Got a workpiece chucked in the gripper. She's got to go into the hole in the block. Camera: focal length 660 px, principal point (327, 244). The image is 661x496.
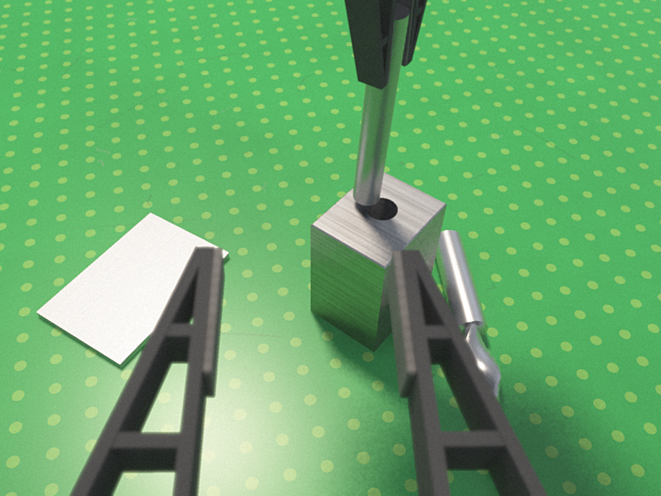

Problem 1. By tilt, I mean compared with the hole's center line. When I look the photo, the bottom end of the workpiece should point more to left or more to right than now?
right

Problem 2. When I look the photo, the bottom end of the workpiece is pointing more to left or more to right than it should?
left

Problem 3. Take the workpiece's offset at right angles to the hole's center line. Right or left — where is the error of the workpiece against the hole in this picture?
Left

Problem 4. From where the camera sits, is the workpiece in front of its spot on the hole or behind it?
behind

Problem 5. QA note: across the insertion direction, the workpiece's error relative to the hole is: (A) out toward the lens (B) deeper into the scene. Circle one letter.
B
